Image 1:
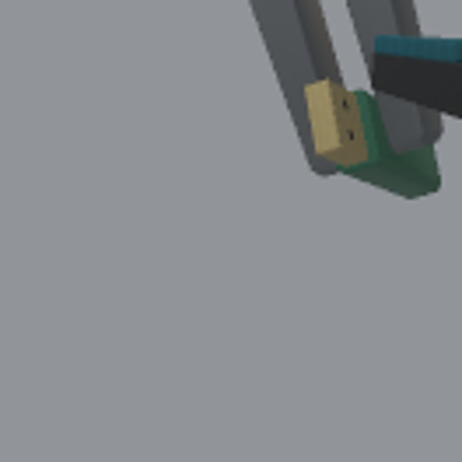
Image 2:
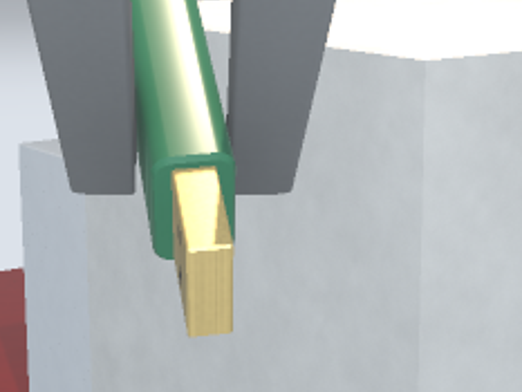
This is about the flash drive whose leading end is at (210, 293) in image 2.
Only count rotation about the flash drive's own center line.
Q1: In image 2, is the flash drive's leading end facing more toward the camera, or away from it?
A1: toward
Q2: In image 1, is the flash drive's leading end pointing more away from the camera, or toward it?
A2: toward
